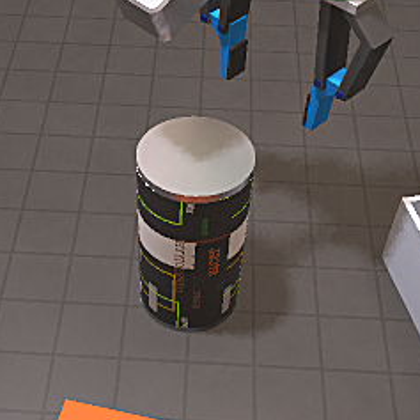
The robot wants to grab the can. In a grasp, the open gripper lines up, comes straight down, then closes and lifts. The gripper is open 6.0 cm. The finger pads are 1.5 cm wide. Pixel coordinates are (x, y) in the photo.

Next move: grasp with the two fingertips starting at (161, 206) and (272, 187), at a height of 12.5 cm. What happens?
The fingers miss it, and close on air.
